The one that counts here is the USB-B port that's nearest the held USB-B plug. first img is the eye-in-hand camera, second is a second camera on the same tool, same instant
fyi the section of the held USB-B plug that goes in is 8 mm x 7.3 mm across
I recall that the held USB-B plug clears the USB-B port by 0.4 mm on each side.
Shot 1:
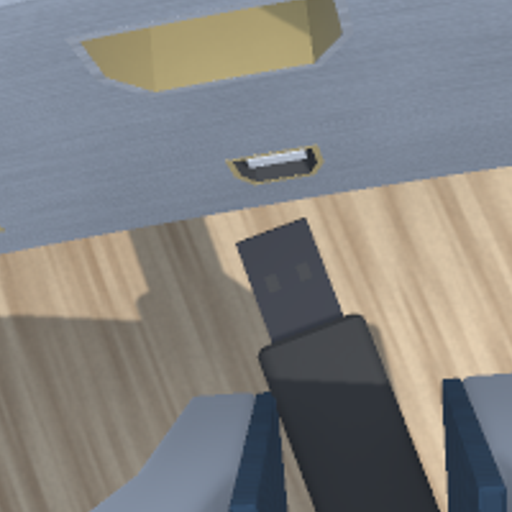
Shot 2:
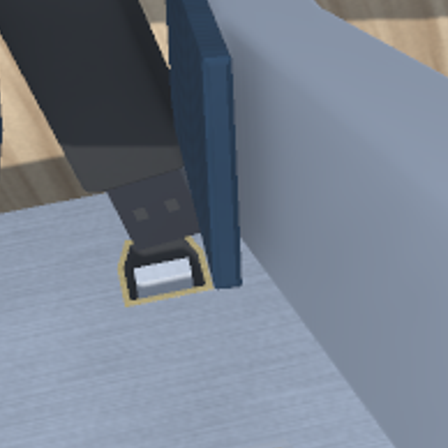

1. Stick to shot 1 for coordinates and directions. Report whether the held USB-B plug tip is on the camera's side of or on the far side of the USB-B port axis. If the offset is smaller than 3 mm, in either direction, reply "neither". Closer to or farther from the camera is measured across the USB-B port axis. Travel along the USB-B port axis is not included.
neither
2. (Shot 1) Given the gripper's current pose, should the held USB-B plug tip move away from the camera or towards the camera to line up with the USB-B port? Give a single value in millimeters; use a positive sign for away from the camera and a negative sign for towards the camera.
0
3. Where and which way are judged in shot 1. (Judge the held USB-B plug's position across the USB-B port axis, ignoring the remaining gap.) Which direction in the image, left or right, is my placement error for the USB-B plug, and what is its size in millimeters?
Left, 2 mm
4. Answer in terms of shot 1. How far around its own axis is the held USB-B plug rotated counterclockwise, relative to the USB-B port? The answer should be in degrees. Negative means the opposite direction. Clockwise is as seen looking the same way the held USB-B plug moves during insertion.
-5
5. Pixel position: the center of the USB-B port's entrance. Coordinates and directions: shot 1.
(278,166)
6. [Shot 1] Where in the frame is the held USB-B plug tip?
(272,238)
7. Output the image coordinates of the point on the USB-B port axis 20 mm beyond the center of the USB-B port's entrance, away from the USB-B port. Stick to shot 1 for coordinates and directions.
(300,341)
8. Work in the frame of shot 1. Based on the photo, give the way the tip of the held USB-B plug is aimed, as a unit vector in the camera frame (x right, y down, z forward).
[-0.37, -0.92, 0.12]
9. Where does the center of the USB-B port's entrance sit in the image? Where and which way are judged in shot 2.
(161,265)
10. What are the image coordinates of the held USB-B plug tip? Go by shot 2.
(169,217)
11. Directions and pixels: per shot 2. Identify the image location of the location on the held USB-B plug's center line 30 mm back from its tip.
(76,24)
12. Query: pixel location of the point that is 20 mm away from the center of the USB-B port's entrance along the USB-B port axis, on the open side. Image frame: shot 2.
(145,142)
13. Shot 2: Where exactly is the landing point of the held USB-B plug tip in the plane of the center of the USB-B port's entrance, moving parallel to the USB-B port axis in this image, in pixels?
(175,265)
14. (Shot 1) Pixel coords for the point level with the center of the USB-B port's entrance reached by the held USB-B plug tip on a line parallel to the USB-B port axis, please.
(263,167)
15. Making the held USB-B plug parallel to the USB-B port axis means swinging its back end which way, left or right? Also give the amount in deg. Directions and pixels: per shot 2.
right, 13°
